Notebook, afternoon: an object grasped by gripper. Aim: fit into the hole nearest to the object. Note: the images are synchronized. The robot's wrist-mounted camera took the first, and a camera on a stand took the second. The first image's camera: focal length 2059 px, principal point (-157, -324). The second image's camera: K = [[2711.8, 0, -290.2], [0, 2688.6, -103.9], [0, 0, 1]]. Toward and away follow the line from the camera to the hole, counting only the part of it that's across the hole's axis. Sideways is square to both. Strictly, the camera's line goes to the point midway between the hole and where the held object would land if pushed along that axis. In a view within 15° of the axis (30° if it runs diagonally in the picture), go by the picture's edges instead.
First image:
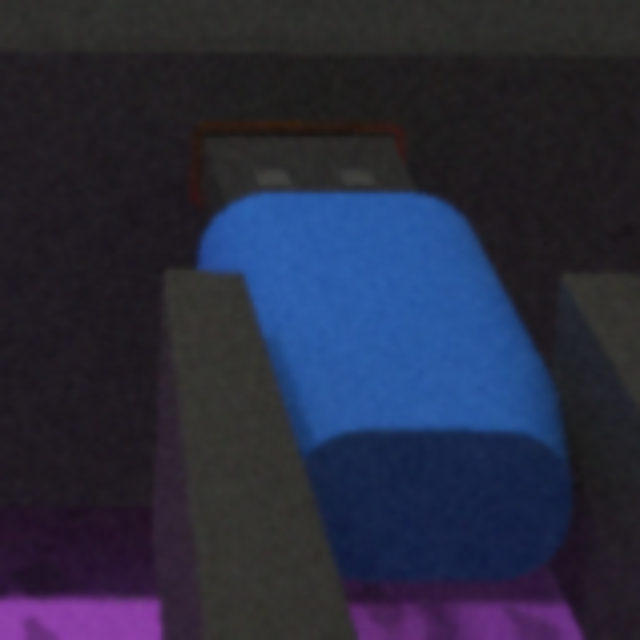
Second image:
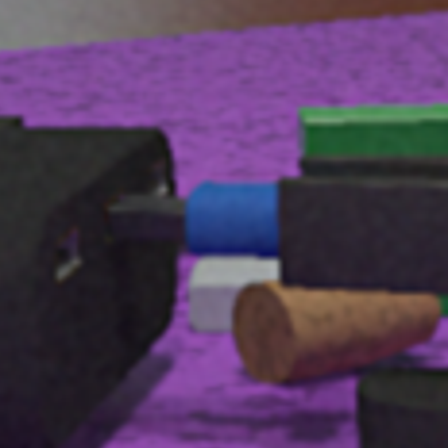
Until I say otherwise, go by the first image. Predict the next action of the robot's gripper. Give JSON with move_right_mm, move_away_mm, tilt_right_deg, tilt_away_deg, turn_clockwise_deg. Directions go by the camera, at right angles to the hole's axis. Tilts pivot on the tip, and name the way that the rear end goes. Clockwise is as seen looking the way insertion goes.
{"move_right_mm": 0.1, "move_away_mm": 0.0, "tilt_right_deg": 0, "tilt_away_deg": 0, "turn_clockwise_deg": 0}
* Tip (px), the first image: (295, 166)
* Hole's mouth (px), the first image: (296, 165)
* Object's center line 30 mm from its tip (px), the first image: (410, 457)
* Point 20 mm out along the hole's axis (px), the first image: (366, 340)
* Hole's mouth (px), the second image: (115, 216)
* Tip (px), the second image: (116, 216)
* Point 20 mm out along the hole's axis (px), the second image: (248, 219)
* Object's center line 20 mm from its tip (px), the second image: (249, 219)
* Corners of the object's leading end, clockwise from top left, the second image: (107, 208), (124, 195), (125, 223), (107, 238)
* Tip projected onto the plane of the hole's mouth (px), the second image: (115, 216)
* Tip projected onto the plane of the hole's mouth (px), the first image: (295, 165)
